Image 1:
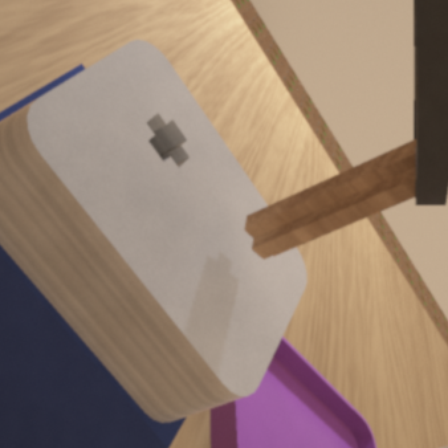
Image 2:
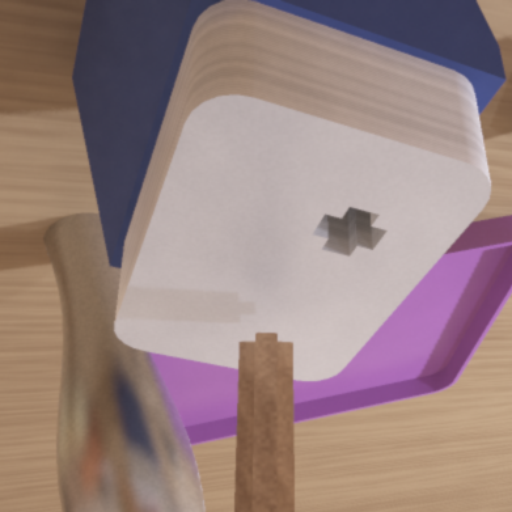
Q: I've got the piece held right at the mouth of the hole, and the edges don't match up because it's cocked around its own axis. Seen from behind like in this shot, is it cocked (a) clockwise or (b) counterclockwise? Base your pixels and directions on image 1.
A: b
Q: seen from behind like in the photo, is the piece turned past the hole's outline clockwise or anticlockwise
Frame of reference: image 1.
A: anticlockwise
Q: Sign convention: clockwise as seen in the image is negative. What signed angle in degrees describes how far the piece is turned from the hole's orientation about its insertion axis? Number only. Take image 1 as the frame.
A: 20
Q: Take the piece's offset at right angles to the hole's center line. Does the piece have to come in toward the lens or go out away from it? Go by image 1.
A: in
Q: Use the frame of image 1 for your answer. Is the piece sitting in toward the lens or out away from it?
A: out
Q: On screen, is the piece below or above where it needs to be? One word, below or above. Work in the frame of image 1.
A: below
